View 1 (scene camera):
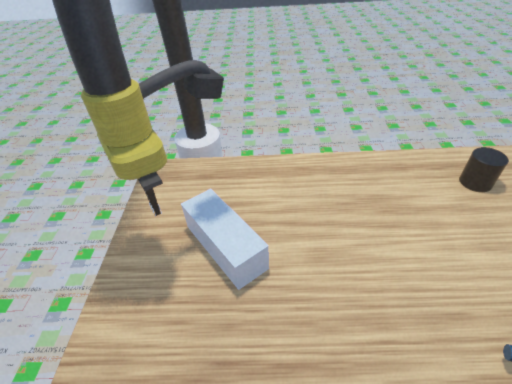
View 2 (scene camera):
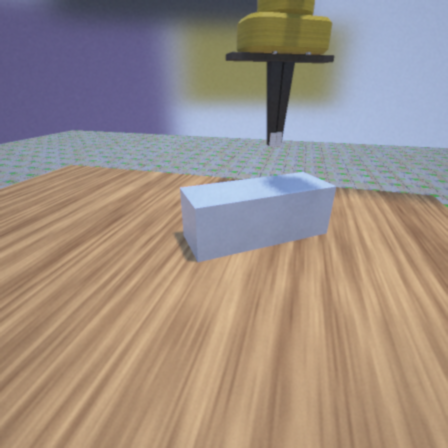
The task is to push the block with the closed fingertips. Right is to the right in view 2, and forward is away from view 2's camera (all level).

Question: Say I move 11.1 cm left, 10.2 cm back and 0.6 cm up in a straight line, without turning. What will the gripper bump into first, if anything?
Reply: Nothing
